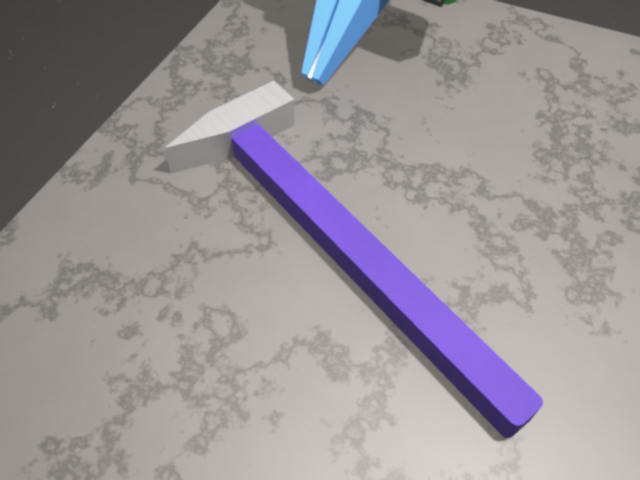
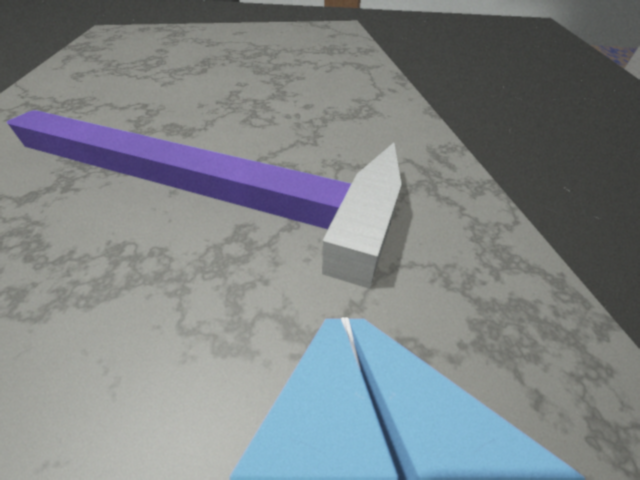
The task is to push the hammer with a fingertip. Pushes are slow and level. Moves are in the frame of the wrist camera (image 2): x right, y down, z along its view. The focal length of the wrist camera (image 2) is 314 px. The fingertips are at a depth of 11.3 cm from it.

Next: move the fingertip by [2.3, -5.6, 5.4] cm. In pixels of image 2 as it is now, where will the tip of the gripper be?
[379, 198]

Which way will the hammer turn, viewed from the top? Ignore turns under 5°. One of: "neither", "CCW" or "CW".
CCW
